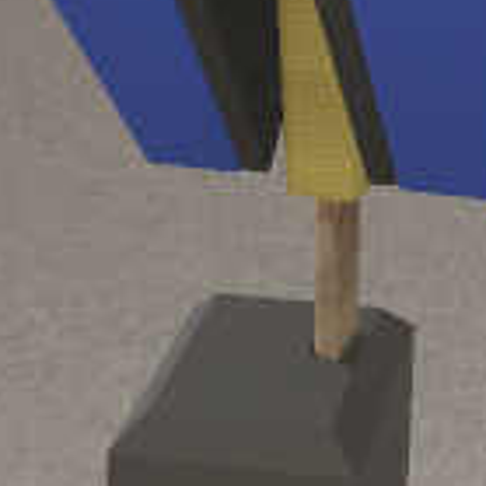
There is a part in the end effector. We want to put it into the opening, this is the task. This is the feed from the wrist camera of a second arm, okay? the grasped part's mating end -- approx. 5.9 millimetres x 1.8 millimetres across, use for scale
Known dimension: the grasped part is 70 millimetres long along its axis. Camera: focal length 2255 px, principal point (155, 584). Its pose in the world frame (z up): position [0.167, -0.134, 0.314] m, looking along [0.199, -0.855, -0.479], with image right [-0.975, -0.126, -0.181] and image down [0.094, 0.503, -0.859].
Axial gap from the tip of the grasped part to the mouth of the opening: 0.2 mm

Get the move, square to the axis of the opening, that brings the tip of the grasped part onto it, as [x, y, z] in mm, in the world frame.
[0.3, -0.6, 0.1]

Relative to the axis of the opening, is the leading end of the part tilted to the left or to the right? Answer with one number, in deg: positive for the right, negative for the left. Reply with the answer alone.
0.8
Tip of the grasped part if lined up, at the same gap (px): (330, 339)
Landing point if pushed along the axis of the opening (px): (334, 346)
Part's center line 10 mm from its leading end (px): (336, 209)
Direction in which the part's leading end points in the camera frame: [0.03, 0.85, 0.53]

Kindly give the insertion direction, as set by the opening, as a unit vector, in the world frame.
[0.17, 0.00, -0.99]
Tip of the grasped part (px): (334, 343)

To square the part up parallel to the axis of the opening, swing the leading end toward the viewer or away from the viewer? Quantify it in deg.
1.9 deg toward

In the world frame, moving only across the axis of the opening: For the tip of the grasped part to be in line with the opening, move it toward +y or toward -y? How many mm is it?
0.6 mm -y
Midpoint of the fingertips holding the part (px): (341, 90)
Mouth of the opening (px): (330, 342)
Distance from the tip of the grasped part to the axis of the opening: 0.7 mm
